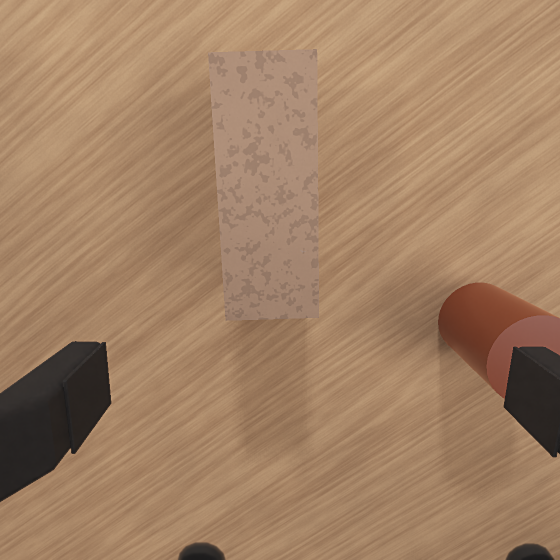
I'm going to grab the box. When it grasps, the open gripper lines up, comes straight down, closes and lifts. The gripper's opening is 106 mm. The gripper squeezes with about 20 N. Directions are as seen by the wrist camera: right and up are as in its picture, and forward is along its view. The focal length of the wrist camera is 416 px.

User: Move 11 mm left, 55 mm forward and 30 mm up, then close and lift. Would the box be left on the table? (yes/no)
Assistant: no

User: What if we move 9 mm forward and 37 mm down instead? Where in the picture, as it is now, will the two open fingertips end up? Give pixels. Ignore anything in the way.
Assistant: (122, 494) and (490, 496)

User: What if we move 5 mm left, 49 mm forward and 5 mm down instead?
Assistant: (147, 357) and (423, 360)

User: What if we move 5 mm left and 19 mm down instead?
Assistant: (88, 444) and (488, 447)

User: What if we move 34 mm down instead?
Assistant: (109, 500) and (507, 502)

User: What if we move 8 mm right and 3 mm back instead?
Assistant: (136, 375) and (546, 380)
